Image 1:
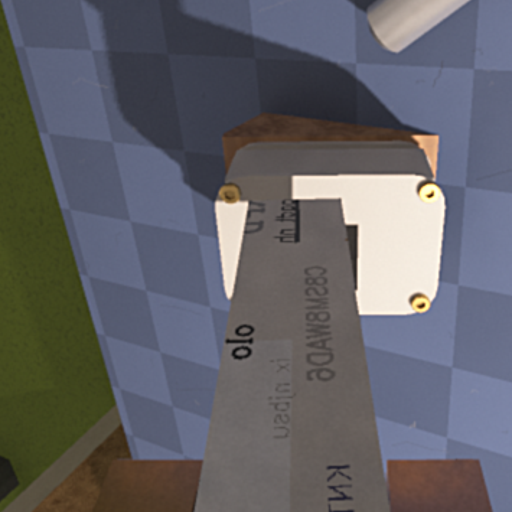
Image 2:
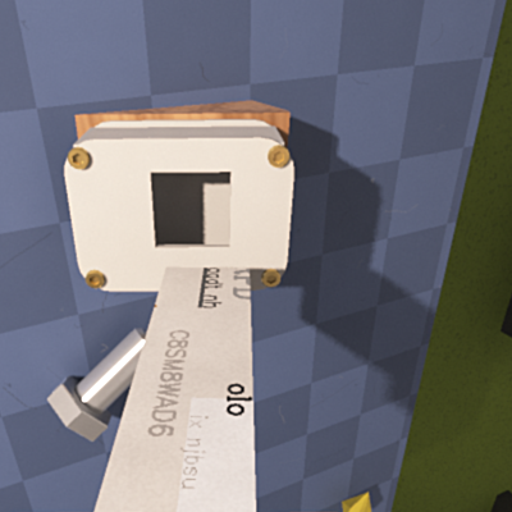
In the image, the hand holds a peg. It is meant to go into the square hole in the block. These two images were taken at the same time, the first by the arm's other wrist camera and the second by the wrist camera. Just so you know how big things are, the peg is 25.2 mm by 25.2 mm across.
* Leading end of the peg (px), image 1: x=296, y=239
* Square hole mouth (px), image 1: x=319, y=258
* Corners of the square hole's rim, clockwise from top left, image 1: x=279, y=224, x=358, y=224, x=357, y=290, x=283, y=290
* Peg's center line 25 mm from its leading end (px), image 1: x=296, y=288
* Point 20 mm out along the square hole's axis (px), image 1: x=318, y=291
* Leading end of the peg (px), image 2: x=208, y=304
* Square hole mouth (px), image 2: x=191, y=211
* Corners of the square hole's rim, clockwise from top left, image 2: x=150, y=172, x=231, y=171, x=229, y=247, x=155, y=247
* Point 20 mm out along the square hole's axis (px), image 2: x=189, y=233
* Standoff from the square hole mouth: 26 mm
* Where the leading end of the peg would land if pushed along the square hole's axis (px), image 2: x=208, y=268
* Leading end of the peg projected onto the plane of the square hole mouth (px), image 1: x=301, y=201
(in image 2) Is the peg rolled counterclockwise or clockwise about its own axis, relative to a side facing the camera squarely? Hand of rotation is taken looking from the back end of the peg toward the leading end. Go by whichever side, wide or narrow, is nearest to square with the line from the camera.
Counterclockwise
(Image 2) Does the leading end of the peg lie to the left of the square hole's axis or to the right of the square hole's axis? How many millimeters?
Right, 6 mm
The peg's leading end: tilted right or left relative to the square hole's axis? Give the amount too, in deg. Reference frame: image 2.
Right, 3 deg
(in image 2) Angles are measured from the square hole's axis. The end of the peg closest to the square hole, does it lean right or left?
It leans right.
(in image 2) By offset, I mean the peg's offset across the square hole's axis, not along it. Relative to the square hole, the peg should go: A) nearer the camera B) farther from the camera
A
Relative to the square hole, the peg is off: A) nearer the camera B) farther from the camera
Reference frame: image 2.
B
